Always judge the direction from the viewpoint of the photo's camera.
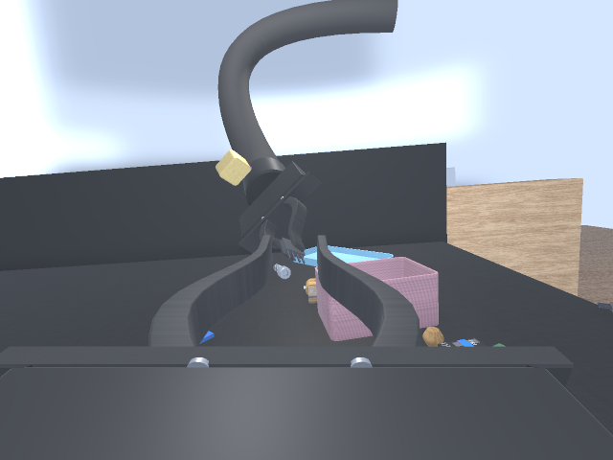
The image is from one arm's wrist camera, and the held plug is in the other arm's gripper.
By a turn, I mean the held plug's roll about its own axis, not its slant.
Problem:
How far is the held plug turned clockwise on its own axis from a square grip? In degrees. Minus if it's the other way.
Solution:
-15.8
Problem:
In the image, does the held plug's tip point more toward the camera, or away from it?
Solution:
Toward
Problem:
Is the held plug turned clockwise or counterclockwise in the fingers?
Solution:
Counterclockwise
